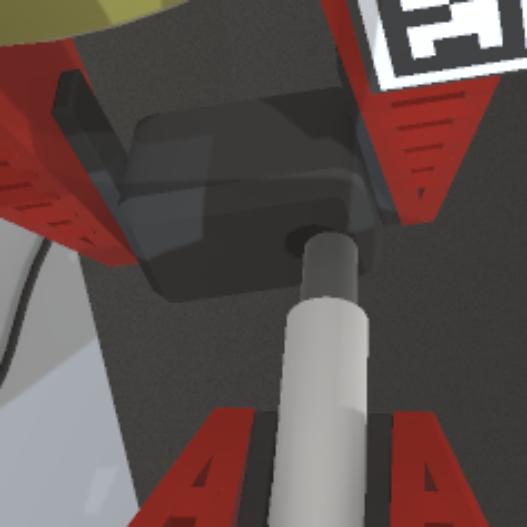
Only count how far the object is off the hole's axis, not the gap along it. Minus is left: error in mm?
2.1 mm
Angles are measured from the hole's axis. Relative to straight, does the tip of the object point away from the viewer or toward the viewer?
toward
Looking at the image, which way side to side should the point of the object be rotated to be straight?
Left
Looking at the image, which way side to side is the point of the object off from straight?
Right
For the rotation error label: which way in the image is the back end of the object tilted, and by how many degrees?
Left, 2°
